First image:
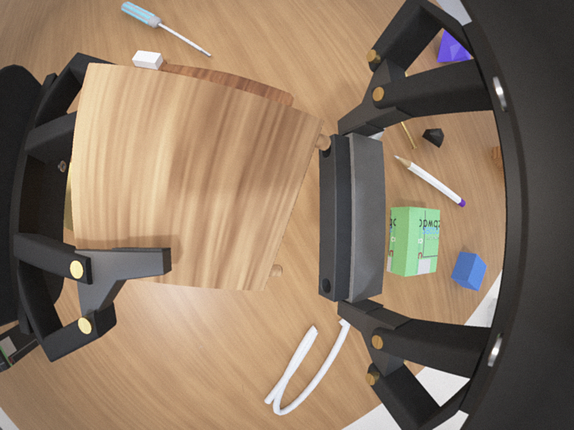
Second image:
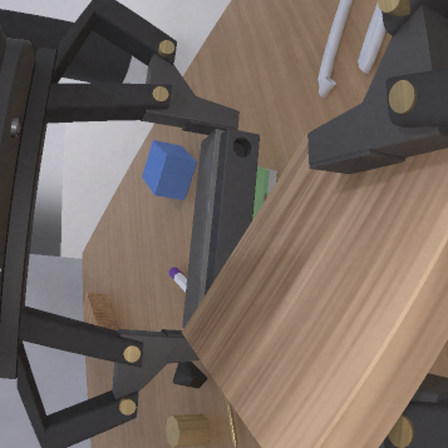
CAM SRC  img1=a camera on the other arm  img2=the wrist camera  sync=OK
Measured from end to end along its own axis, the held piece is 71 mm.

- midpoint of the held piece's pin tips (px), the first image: (302, 213)
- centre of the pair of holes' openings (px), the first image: (326, 218)
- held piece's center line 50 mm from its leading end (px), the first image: (142, 184)
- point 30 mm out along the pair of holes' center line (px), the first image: (239, 218)
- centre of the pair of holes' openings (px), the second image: (235, 230)
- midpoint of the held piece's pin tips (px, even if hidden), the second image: (253, 236)
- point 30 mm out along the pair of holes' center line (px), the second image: (281, 222)
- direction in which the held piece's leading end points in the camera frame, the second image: [-0.23, -0.17, 0.96]
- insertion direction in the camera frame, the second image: [-0.26, -0.02, 0.97]
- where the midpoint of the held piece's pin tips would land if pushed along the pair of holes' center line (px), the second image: (241, 238)
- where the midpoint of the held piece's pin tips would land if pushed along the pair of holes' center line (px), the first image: (323, 213)

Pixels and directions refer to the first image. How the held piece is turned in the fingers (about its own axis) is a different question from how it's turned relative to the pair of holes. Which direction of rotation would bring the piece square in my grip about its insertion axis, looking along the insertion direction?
Counterclockwise

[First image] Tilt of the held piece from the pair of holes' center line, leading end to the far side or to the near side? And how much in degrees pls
0°

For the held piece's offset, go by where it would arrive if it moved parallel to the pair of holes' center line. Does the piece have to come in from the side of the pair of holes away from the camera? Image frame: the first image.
Yes

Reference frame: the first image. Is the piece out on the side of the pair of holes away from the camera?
Yes

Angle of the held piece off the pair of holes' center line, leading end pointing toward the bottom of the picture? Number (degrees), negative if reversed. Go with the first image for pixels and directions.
9

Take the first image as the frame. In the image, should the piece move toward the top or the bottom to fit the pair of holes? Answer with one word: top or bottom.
bottom

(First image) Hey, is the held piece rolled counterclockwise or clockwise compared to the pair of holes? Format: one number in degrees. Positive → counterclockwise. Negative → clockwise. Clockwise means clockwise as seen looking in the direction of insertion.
-25

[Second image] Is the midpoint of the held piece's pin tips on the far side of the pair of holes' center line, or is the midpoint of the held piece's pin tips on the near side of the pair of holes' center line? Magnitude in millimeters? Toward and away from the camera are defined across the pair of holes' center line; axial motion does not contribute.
far side, 2 mm
